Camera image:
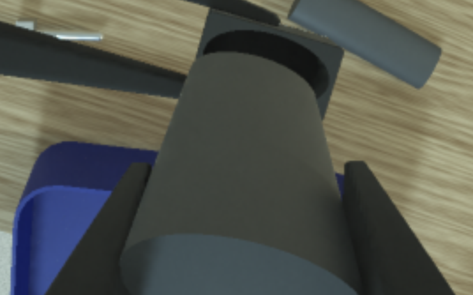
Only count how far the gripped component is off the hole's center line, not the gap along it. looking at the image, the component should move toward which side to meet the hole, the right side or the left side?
the right side
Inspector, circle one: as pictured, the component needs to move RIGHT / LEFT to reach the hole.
Right
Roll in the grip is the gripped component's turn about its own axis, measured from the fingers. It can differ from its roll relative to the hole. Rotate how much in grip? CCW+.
+17°
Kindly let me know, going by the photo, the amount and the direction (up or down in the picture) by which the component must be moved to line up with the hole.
Up, 0.7 mm
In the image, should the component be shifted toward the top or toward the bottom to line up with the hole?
Toward the top
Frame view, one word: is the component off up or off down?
down
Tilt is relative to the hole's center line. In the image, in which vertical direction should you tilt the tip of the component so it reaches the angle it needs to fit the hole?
Down
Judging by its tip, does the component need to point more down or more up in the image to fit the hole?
down
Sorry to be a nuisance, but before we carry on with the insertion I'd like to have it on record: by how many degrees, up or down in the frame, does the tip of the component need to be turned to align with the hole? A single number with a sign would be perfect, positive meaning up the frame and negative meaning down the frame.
-5°
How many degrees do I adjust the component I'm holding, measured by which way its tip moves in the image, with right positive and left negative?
-3°
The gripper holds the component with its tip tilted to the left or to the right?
The tip is tilted to the right.
